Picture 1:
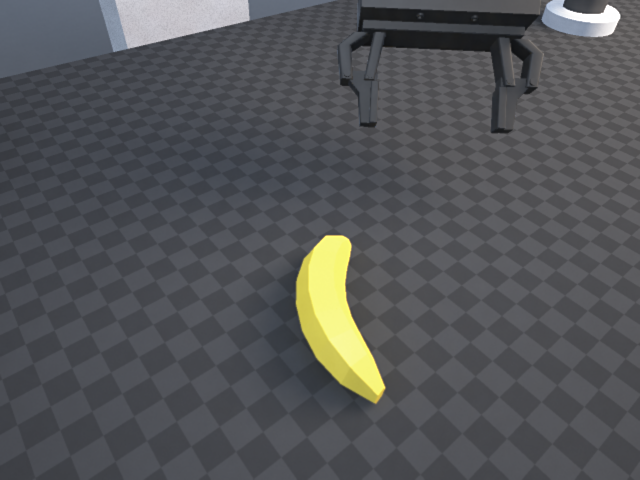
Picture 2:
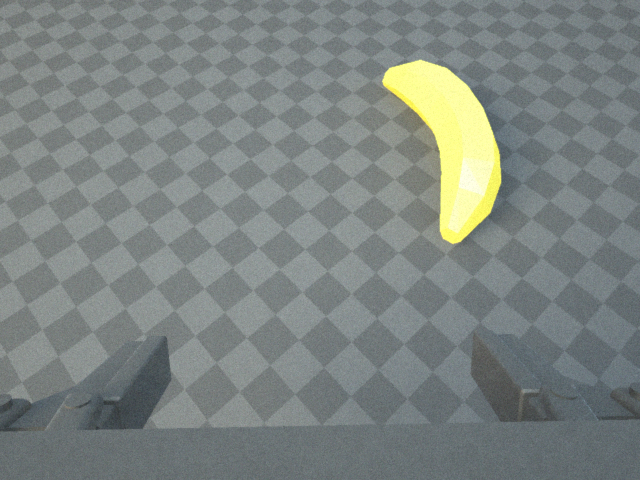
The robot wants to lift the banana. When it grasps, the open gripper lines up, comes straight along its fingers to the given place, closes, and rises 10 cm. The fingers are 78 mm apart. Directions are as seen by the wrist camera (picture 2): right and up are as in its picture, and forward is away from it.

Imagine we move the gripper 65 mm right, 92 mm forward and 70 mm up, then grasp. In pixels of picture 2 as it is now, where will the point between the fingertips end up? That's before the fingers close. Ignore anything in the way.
(461, 153)

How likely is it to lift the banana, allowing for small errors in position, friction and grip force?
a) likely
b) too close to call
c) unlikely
a

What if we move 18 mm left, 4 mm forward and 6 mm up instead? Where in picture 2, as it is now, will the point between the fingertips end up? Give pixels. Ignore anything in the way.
(252, 330)

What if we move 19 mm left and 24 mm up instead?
(249, 262)

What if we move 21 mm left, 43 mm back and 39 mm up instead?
(189, 182)

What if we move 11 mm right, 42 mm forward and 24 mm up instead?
(352, 256)

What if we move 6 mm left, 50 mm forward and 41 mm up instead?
(304, 209)

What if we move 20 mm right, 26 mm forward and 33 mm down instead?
(383, 439)
